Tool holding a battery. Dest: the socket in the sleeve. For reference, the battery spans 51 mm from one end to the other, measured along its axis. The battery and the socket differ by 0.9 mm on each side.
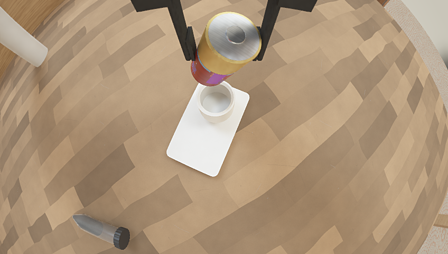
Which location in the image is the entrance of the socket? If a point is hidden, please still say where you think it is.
(215, 97)
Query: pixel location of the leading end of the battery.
(209, 68)
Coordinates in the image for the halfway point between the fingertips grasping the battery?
(223, 53)
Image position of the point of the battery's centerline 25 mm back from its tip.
(219, 55)
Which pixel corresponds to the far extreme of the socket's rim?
(213, 82)
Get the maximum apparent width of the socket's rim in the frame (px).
32
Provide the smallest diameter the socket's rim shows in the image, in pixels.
29
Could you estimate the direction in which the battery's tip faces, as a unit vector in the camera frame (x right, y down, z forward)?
[-0.29, -0.02, 0.96]
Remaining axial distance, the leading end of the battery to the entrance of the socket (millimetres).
37.8 mm
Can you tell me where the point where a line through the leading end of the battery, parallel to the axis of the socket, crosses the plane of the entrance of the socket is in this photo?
(212, 89)
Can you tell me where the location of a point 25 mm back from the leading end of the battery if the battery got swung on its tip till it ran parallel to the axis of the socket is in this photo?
(206, 46)
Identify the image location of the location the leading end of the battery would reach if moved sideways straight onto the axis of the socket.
(212, 77)
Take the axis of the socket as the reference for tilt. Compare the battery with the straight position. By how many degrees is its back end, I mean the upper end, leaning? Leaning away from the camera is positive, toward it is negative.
-15°
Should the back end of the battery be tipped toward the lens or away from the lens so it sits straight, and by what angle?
Away from the lens, 15°
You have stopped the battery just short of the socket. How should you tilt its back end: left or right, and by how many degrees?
Left, 15°
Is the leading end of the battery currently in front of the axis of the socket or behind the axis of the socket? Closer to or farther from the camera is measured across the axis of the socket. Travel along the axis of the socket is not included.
behind
